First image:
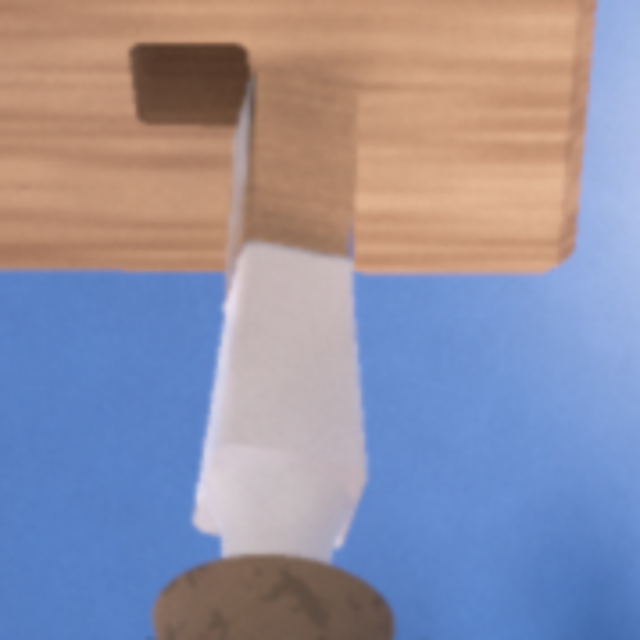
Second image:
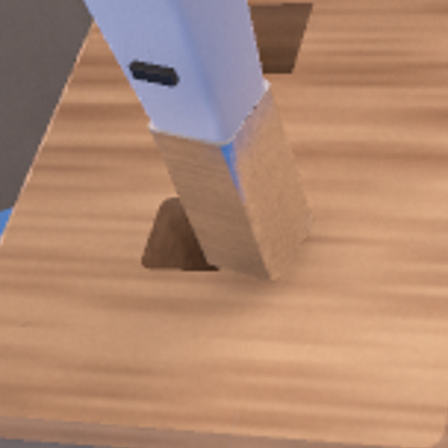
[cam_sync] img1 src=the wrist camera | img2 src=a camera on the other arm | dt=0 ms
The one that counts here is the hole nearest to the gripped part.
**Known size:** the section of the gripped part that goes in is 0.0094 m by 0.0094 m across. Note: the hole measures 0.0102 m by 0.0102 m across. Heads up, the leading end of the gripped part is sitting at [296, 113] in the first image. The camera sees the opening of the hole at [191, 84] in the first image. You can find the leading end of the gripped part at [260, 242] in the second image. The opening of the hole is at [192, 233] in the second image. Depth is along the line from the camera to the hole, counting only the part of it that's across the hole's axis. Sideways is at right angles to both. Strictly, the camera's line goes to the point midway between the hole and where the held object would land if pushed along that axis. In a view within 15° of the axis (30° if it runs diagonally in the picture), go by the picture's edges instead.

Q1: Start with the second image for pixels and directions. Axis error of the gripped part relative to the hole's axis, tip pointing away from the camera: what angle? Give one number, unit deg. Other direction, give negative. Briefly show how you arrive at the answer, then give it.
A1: If it were straight, the gripped part would be seen about 41° from end-on
It's seen about 44° from end-on
Its back end leans 44 - 41 = 3° further from the camera, so its tip points nearer to the camera
=> -3
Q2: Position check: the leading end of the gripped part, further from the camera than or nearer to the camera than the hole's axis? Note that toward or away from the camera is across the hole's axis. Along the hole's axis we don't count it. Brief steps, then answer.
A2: The second image: tip at [260, 242], hole at [192, 233]
The first image: tip at [296, 113], hole at [191, 84]
Let g be the gap along the axis, d the offset away from the second image's camera, and s the offset to the right in the second image
s ≈ 6.4 mm
In the second image it looks -4.1 mm out along the axis: 0.68 g + 0.74 d - 0.02 s = -4.1
In the first image it looks 1.6 mm out along the axis: 0.73 g - 0.53 d - 0.44 s = 1.6
Solving: g = 1.3 mm, d = -6.6 mm
=> nearer
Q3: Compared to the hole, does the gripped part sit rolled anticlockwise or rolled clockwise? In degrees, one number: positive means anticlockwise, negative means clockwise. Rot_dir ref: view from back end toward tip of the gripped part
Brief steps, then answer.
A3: Across its tip, its midline runs from [226, 234] to [296, 252]
Matched to the hole, that would run from [222, 241] to [299, 244]
So it's rolled about 14° clockwise
=> -14
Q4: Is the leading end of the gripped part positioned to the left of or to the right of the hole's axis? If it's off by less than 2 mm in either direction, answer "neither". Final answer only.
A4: right
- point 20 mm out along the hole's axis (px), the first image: [179, 265]
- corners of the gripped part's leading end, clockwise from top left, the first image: [256, 65], [358, 85], [334, 158], [235, 140]
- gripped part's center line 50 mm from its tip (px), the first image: [276, 575]
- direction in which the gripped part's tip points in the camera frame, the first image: [0.02, -0.83, 0.56]
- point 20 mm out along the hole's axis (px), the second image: [131, 111]
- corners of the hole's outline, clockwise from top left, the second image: [162, 196], [246, 199], [223, 272], [137, 268]
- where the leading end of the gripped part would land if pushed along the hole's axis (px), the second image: [264, 250]
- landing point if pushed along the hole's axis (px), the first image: [296, 101]
